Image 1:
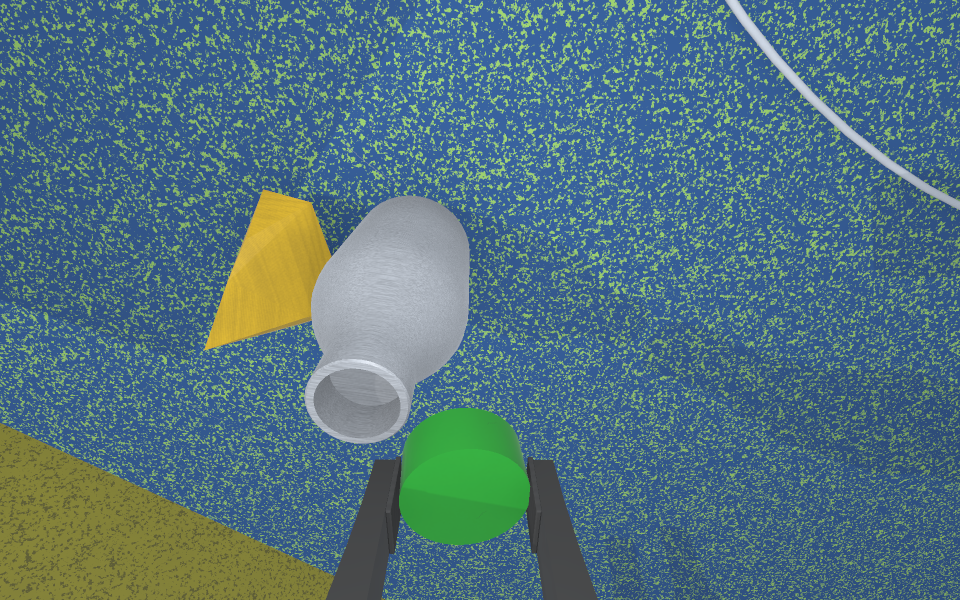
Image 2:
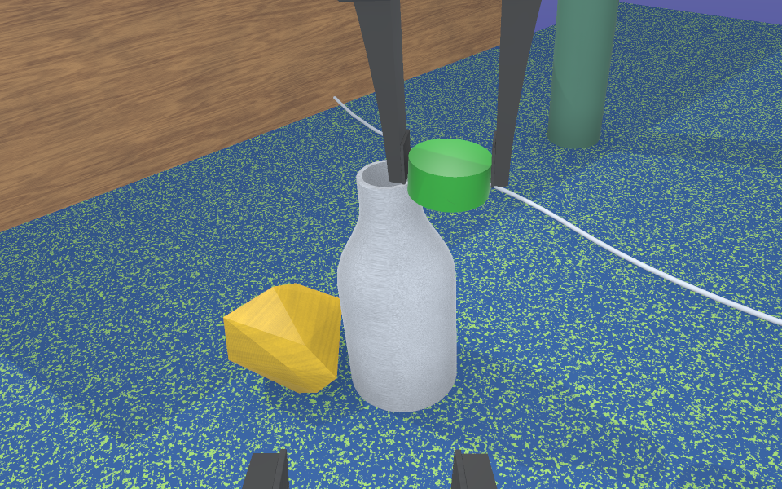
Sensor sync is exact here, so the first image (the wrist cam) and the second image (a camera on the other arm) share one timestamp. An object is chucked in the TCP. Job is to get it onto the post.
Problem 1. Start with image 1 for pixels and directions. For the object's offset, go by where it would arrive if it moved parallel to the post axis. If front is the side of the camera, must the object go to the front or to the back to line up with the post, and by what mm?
To the front, 10 mm.
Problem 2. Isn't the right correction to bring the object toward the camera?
Yes
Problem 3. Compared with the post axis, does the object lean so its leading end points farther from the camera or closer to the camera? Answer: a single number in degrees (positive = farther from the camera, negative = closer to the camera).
1
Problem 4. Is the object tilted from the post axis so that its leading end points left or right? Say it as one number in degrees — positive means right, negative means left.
-4
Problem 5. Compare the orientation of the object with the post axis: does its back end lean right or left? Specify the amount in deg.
4° right
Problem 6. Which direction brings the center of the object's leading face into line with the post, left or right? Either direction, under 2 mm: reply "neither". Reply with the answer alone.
left
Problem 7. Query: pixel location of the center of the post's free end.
[357, 404]
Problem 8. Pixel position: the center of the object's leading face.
[461, 454]
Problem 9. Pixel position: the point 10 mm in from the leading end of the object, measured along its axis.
[464, 484]
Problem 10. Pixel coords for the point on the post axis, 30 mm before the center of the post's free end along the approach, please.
[320, 504]
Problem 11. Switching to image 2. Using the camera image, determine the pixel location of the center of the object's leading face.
[447, 191]
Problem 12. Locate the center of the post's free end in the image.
[387, 173]
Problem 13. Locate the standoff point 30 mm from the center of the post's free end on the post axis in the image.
[382, 104]
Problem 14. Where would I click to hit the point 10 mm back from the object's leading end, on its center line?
[449, 167]
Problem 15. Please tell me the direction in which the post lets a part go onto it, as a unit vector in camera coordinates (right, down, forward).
[0.07, 0.82, 0.57]
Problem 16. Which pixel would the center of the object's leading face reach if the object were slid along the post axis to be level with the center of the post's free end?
[448, 194]
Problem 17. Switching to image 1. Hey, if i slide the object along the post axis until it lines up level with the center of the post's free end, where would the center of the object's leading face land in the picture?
[462, 450]
